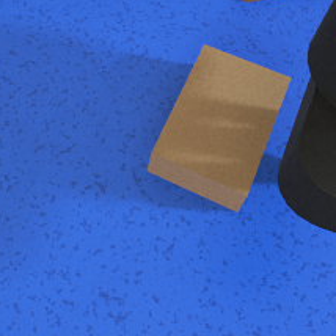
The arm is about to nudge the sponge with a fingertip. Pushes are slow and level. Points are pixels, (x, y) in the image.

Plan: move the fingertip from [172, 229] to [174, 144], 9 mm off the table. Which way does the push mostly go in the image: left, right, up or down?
up

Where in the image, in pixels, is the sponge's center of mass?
[219, 123]

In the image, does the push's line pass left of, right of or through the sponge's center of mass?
Left of it

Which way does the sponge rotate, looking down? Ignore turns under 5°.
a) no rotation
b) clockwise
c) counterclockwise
b
